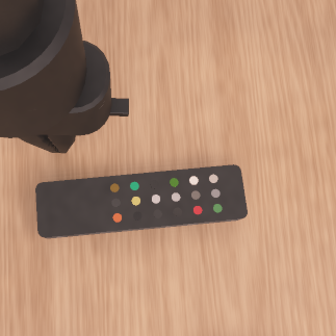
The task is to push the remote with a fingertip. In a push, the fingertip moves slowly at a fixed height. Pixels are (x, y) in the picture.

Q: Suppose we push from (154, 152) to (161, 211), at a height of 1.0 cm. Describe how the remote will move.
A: It slides, and turns clockwise by about 20° (seen from above).
